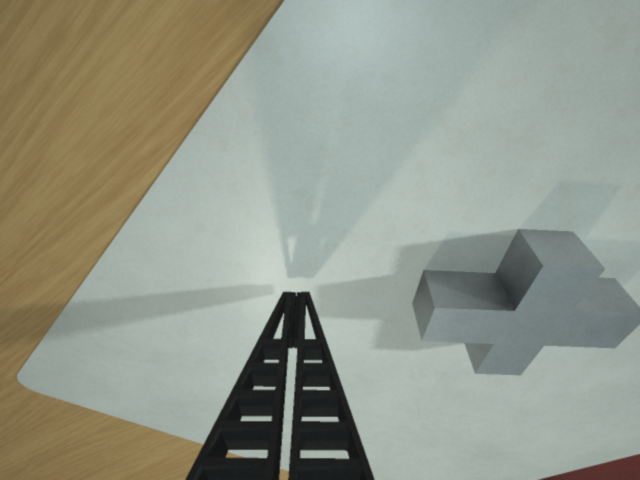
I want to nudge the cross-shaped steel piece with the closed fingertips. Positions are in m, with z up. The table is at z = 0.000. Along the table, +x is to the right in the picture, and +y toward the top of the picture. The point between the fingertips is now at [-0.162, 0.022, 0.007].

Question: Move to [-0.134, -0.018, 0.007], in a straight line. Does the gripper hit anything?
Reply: No
